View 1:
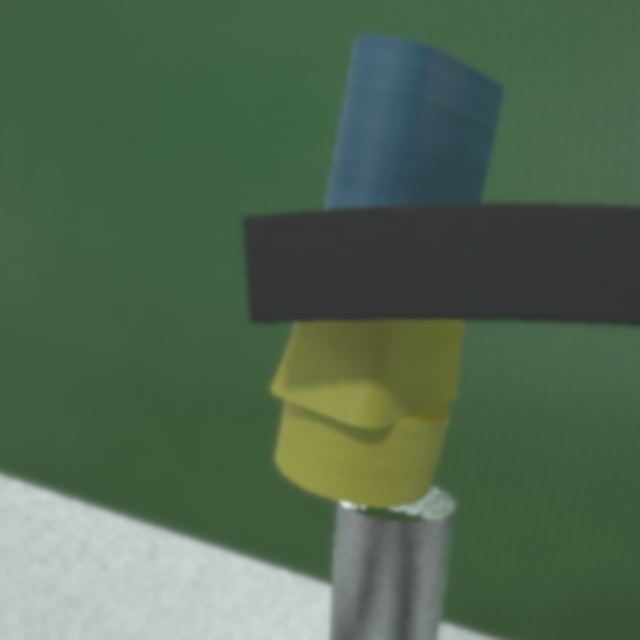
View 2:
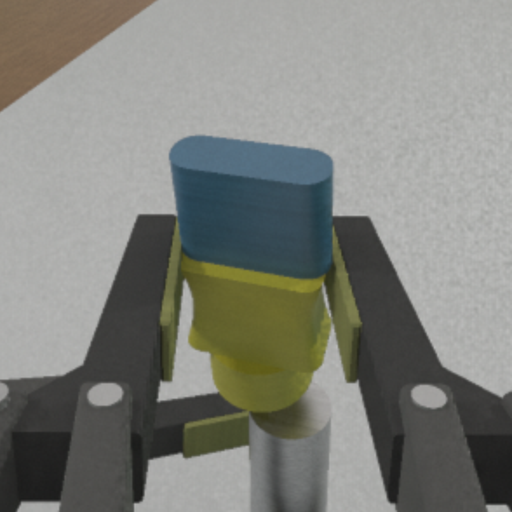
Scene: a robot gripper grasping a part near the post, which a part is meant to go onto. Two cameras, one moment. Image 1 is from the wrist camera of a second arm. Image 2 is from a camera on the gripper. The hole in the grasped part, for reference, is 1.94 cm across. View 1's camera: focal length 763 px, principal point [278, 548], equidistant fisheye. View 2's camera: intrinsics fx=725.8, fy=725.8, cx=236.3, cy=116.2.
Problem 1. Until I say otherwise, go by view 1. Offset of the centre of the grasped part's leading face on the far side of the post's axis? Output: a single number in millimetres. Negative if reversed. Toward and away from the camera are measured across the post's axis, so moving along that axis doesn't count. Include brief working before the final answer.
View 1: lower end at [353, 471], post at [396, 499]
View 2: lower end at [262, 367], post at [290, 405]
Let g be the gap along the axis, d the offset away from view 1's camera, and s the offset to the right in view 1
s ≈ -6.8 mm
In view 1 it looks 3.3 mm out along the axis: 0.94 g + 0.35 d + 0.01 s = 3.3
In view 2 it looks -6.2 mm across the axis (right is positive): 0.97 d + 0.26 s = -6.2
Solving: g = 5.3 mm, d = -4.6 mm
=> -4.6
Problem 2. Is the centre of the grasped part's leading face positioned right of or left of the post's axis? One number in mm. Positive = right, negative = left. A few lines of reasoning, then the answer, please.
Lower end at [353, 471], post at [396, 499]
Gap along the axis ≈ 5.3 mm
Pushed straight on, it lands at [350, 506]
Its miss has a component of 45.3 px left
Scale that way ≈ 6.69 px/mm
Offset = 45.3 / 6.69 = 6.8 mm
=> -6.8
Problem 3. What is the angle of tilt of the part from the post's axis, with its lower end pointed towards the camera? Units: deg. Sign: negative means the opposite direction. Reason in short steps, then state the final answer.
If it were straight, the part would be seen about 71° from end-on
It's seen about 67° from end-on
Its top leans 71 - 67 = 4° towards the camera, so its lower end points away from the camera
=> -4
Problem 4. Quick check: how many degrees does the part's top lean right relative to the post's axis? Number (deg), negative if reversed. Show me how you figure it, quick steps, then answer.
Lower end at [353, 471]
50 mm back along its center line: [426, 120]
If it were straight, that would be at [371, 116]
The difference has a component of 54.6 px right
At about 7.79 px/mm, that's 54.6 / 7.79 = 7.0 mm
Its top leans asin(7.0 / 50) = 8° that way, so its lower end points left
=> 8
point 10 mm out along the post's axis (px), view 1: [402, 435]
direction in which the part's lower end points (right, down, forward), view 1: [-0.16, 0.86, 0.49]
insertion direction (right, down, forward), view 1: [-0.03, 0.91, 0.42]
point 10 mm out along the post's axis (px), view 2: [290, 370]
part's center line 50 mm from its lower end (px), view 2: [251, 192]
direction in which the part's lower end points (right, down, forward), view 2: [0.06, 0.84, 0.55]
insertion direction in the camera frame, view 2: [0.02, 0.91, 0.42]
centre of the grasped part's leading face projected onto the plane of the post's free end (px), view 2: [262, 385]
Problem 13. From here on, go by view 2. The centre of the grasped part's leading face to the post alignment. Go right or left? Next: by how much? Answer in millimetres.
right, 6.1 mm
